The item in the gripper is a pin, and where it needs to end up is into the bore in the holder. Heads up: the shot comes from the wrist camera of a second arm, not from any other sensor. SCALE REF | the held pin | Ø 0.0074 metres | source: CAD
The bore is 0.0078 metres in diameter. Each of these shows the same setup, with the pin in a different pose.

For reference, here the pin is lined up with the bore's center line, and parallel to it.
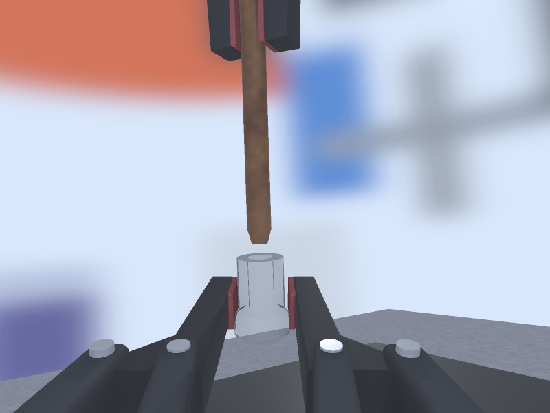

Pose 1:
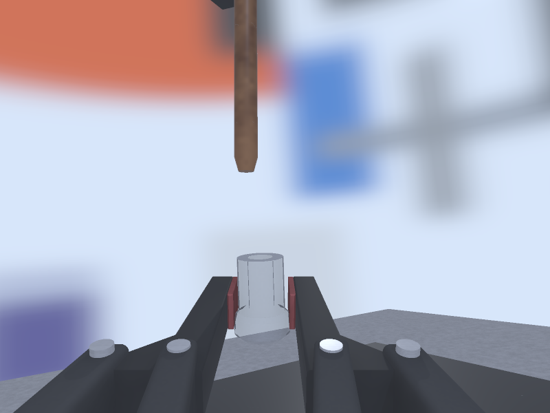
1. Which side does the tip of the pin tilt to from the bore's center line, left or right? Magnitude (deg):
2° left
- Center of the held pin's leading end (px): (246, 171)
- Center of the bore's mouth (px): (260, 256)

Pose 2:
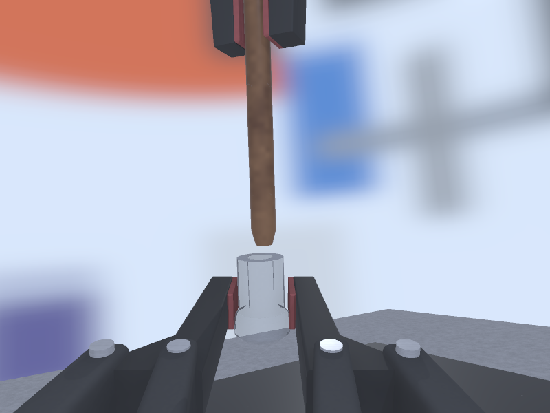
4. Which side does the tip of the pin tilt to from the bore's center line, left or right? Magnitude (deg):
0°
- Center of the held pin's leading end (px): (264, 244)
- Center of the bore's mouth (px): (260, 256)

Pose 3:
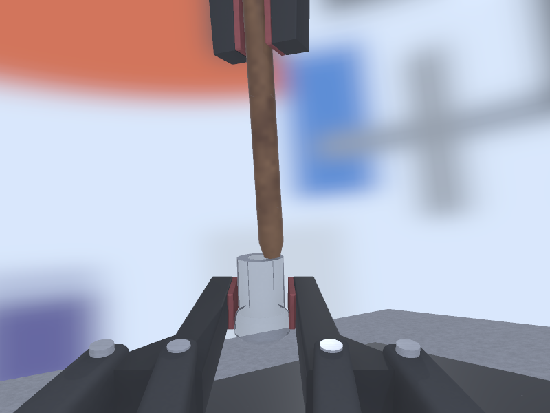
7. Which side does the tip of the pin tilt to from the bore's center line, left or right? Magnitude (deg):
2° right
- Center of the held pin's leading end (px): (272, 256)
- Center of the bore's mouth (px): (260, 256)

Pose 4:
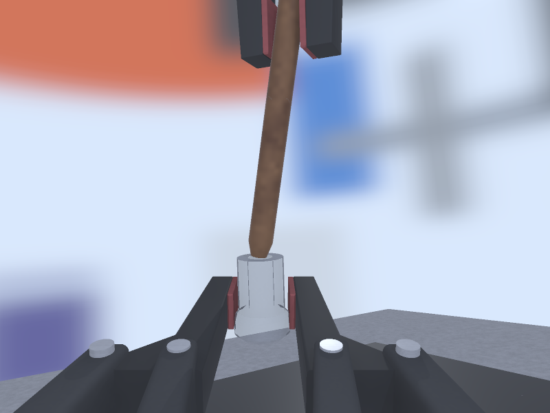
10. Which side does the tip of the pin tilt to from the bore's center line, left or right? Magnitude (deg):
9° left
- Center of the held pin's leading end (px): (258, 255)
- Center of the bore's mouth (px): (260, 256)

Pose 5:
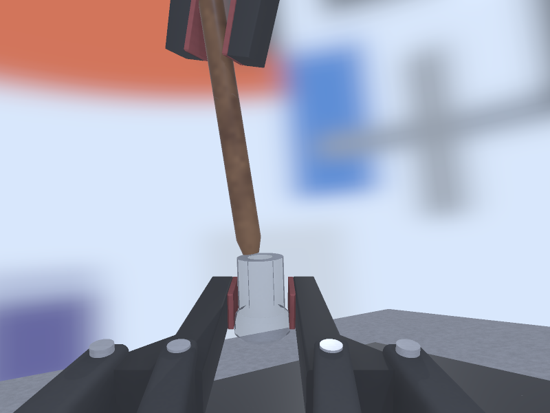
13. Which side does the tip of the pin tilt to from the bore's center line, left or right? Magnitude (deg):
7° right
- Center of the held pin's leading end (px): (251, 253)
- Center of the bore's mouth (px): (260, 256)

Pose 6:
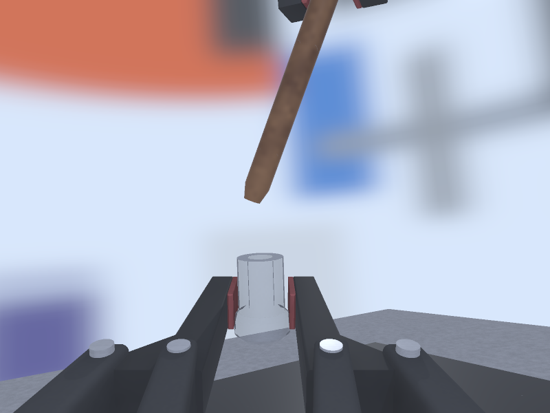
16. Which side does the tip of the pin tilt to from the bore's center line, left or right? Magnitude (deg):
22° left
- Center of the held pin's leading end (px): (252, 200)
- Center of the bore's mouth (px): (260, 256)
